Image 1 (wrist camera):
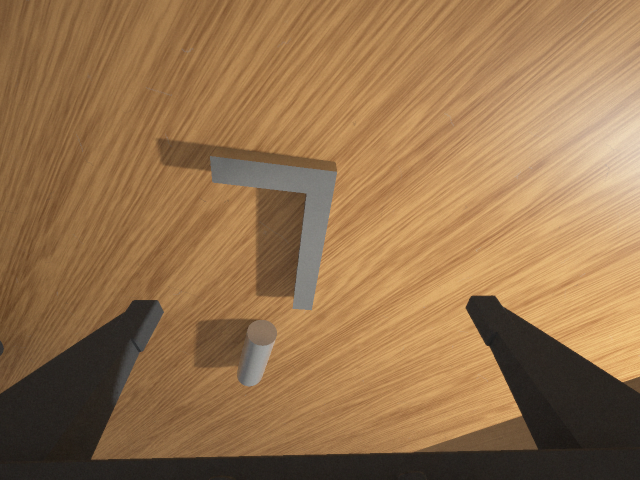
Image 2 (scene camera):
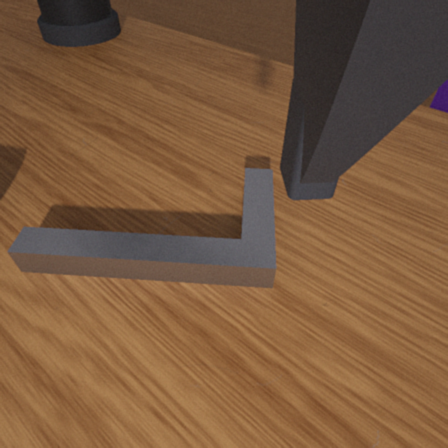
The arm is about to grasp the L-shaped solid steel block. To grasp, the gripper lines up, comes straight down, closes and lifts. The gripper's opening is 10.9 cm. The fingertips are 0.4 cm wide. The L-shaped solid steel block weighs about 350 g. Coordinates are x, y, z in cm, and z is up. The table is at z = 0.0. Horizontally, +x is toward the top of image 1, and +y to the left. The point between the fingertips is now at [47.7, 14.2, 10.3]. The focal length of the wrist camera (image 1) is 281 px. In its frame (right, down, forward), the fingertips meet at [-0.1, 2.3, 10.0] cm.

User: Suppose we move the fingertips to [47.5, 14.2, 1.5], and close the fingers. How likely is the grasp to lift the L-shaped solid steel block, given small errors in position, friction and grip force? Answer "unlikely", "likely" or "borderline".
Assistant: borderline
